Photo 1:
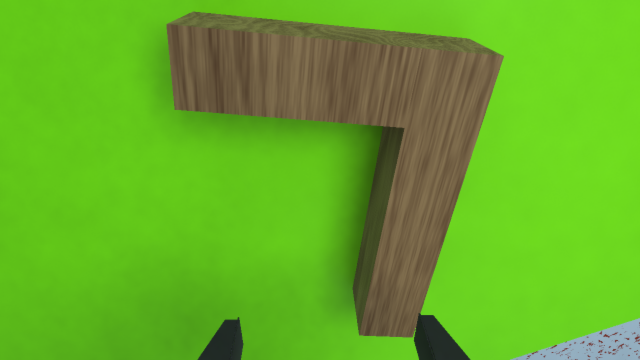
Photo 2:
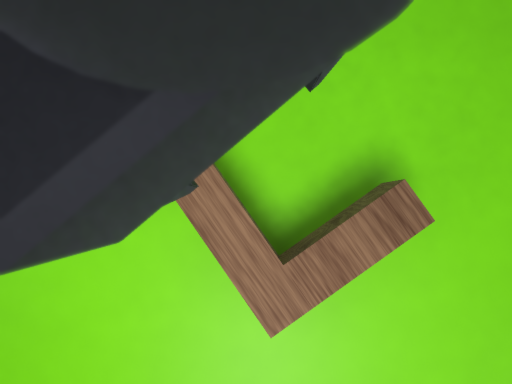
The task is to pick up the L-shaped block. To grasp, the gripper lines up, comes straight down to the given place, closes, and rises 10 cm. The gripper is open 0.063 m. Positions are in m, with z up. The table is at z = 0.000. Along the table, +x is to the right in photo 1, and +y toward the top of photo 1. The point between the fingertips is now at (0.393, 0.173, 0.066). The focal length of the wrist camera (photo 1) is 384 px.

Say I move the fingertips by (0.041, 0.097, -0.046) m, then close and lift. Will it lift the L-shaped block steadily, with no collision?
No

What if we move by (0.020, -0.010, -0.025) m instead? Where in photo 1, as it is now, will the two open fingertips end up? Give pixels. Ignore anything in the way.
(299, 296) and (445, 293)
